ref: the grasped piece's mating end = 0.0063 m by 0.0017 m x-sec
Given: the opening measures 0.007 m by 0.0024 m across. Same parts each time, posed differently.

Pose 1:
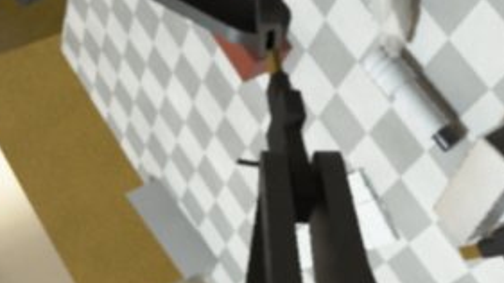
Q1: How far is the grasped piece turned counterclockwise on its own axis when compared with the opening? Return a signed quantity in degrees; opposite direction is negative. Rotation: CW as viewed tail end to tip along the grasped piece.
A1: -13

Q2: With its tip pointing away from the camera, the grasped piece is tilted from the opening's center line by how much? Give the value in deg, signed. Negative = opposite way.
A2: 0

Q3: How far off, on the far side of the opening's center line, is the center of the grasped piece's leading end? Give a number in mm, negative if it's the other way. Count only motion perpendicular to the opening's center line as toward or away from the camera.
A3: -0.3

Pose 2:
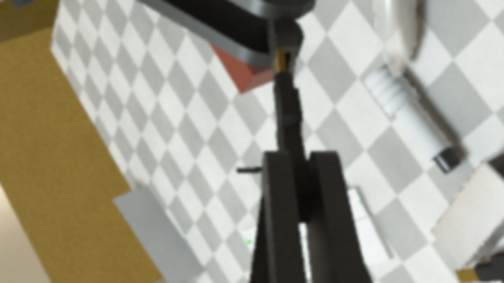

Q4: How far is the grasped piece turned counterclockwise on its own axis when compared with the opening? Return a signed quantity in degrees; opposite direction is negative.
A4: 2

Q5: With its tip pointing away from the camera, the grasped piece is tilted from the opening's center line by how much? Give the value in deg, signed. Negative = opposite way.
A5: 0

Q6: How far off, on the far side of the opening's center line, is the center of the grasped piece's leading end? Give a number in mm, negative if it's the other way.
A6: -2.5

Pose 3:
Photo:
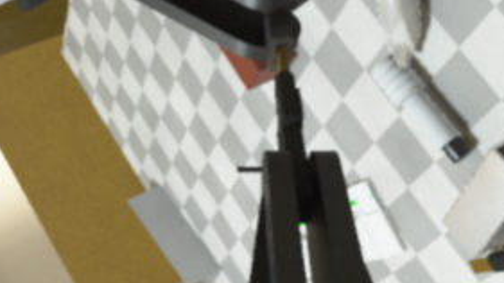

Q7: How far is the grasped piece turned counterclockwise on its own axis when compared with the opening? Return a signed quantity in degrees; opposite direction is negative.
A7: 0

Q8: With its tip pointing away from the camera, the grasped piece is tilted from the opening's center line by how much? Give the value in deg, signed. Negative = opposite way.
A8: 0

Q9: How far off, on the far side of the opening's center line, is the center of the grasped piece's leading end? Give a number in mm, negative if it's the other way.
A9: 0.0

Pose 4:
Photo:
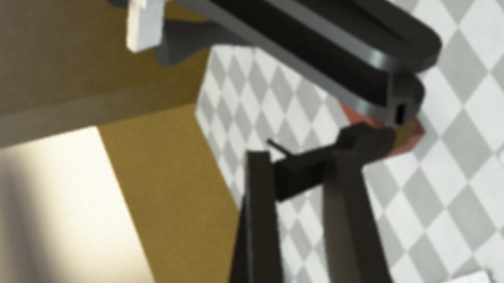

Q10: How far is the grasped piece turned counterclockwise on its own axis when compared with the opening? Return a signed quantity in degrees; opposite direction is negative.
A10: -12

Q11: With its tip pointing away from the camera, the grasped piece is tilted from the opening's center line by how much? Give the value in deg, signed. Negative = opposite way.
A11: 20

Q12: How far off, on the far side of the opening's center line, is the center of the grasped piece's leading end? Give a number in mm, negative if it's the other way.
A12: 2.9
